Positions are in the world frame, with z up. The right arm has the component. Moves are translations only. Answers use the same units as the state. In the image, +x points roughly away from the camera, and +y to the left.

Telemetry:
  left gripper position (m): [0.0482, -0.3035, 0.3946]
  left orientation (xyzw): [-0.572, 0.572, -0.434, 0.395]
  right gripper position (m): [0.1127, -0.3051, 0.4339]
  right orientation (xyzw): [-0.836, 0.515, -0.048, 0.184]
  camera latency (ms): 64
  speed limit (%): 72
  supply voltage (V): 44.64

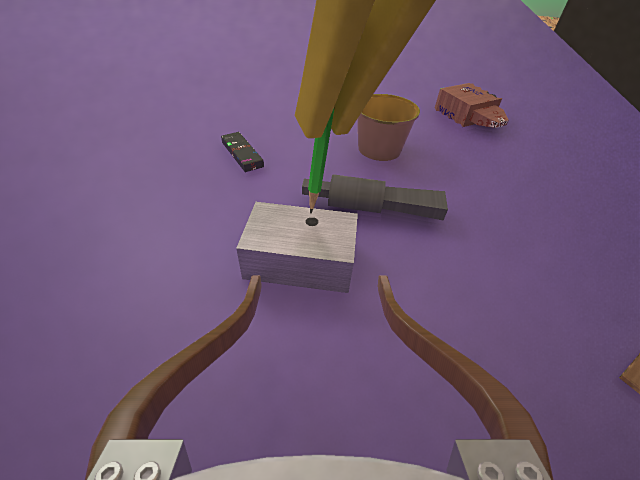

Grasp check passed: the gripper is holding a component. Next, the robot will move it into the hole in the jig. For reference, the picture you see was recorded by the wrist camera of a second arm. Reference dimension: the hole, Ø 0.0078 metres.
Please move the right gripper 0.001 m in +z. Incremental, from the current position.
[0.0000, 0.0000, 0.0010]
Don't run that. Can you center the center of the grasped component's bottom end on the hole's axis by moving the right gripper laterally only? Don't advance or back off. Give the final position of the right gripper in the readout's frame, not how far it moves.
[0.1114, -0.3059, 0.4339]
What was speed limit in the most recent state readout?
72%
